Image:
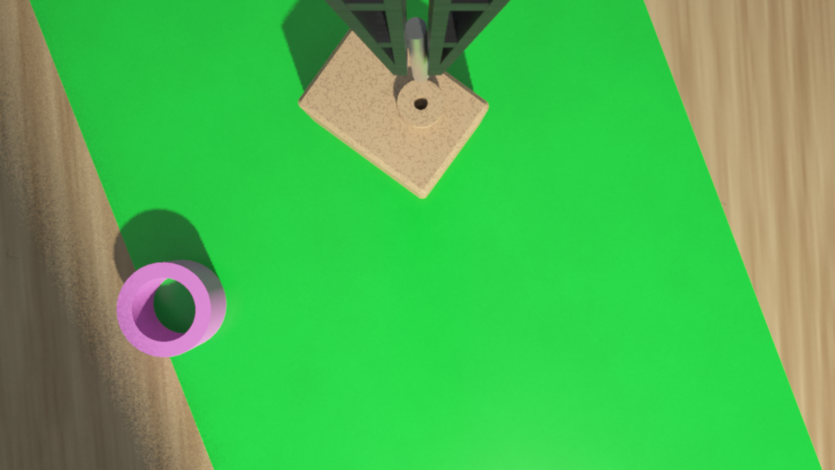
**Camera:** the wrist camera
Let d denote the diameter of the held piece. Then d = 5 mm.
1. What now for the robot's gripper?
Tilt the held piece's rear end 3° toward the top of the picture, pivoting on its lower end. Then push it straight in.
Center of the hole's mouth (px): (420, 103)
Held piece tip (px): (420, 74)
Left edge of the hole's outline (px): (413, 103)
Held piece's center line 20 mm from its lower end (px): (418, 56)
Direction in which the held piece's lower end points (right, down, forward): [0.03, -0.06, 1.00]
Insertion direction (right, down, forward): [0.01, -0.01, 1.00]

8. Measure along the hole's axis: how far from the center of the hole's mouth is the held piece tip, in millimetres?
Hard to tell from nearly end-on: probably 27 to 49 mm. A look from the side would help.
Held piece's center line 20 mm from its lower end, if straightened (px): (420, 52)
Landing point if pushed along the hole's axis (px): (420, 103)
